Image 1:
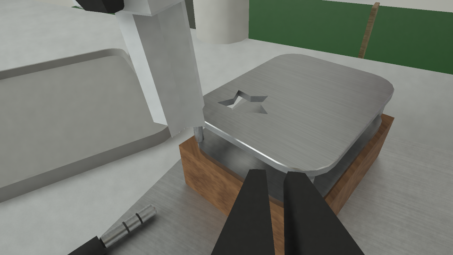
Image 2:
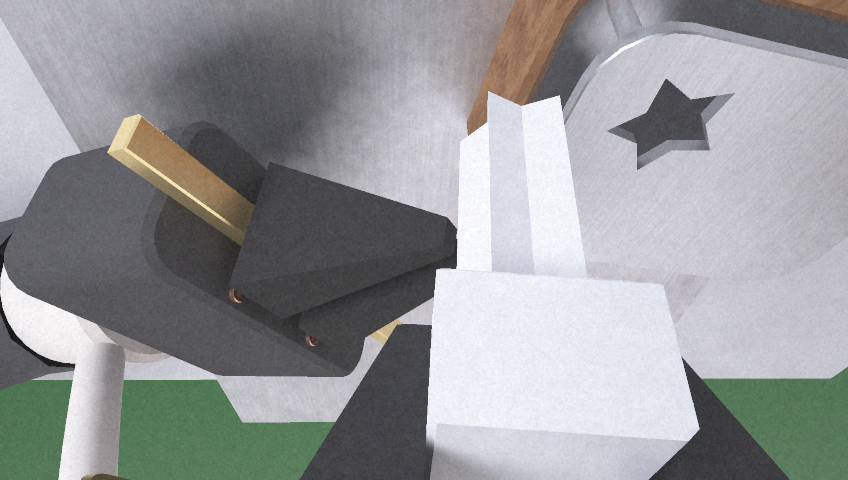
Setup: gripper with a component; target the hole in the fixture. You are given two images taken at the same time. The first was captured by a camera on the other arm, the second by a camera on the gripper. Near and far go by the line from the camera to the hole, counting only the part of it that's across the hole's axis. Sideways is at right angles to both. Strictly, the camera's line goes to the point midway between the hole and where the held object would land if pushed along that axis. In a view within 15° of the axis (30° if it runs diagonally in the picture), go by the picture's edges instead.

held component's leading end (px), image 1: [182, 120]
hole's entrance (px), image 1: [245, 103]
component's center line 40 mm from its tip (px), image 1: [155, 18]
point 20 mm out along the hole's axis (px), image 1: [245, 66]
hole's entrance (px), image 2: [670, 126]
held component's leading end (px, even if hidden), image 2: [515, 127]
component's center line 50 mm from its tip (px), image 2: [530, 351]
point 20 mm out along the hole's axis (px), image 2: [697, 192]
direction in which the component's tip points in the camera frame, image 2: [0.06, -0.77, 0.64]
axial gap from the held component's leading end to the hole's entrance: 10.6 mm
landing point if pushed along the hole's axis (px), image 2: [509, 94]
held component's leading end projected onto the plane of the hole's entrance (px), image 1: [186, 140]

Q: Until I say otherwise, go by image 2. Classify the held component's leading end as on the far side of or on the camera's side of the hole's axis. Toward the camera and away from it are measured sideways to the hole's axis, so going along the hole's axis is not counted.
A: camera's side

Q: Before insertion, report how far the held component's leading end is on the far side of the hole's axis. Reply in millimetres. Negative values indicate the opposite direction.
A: -24.7

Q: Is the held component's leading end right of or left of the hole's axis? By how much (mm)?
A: left, 29.5 mm

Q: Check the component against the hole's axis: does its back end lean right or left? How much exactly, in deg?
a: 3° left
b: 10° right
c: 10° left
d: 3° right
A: a

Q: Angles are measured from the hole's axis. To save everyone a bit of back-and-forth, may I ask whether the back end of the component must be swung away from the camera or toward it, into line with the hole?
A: Away

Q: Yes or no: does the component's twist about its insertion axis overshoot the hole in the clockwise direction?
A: No

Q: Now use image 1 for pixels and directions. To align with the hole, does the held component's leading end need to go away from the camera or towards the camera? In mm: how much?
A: away, 26.2 mm

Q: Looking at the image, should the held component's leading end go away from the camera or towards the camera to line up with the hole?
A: away

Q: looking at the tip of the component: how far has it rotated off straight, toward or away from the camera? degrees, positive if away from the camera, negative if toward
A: +3°

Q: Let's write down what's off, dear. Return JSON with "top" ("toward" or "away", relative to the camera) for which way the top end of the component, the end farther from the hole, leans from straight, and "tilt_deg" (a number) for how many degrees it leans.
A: {"top": "toward", "tilt_deg": 3}
